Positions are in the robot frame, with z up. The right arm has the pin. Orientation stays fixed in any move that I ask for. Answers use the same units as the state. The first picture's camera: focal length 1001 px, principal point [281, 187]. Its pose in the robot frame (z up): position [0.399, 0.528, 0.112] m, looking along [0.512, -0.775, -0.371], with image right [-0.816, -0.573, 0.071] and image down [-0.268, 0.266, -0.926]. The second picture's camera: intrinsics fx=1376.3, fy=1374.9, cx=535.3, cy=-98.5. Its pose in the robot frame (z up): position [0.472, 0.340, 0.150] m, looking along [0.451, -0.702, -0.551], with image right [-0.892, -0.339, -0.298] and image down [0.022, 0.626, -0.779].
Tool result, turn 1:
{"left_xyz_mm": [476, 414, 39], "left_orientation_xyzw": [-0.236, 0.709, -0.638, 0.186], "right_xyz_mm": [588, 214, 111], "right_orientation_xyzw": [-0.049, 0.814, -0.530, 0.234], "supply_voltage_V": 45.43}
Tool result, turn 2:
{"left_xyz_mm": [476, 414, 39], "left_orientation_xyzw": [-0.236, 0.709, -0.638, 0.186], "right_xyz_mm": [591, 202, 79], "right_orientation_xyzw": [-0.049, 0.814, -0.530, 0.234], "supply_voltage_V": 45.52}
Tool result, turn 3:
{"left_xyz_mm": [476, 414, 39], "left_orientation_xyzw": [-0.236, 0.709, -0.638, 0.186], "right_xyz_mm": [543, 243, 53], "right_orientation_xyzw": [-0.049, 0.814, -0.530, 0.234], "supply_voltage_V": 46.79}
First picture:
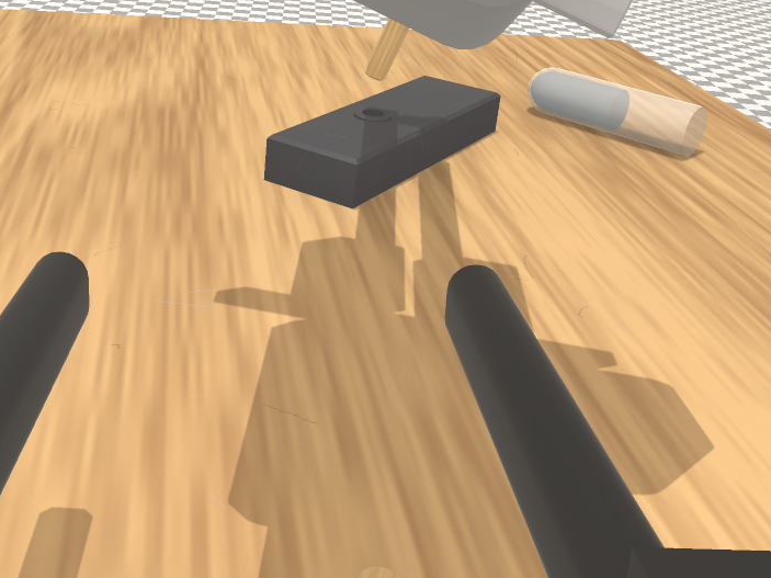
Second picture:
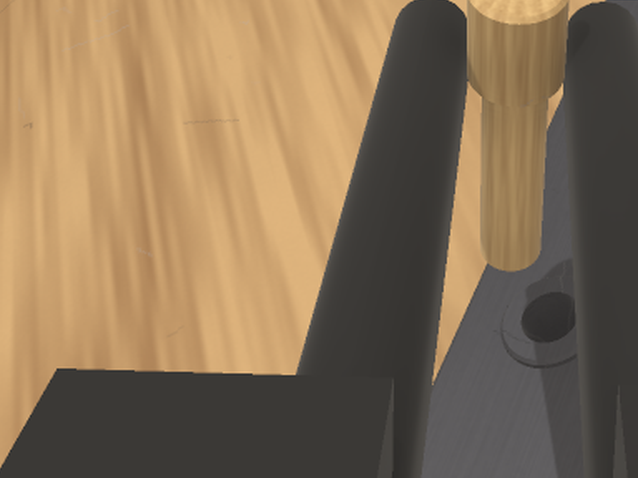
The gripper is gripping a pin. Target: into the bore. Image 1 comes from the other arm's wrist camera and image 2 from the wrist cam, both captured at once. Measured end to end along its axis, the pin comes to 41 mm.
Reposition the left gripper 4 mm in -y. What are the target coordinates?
[476, 410, 39]
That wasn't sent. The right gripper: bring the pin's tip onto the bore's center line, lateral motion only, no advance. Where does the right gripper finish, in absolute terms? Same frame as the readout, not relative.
[541, 244, 53]
